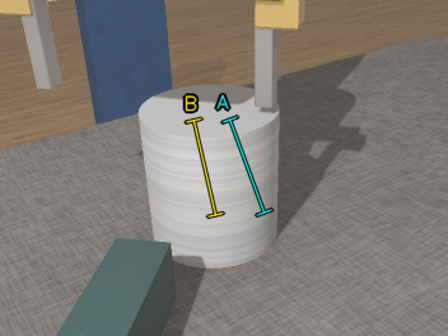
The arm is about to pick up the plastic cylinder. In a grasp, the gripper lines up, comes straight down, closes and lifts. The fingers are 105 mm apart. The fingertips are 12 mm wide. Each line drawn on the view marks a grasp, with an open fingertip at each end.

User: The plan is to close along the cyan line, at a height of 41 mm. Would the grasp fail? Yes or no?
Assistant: No
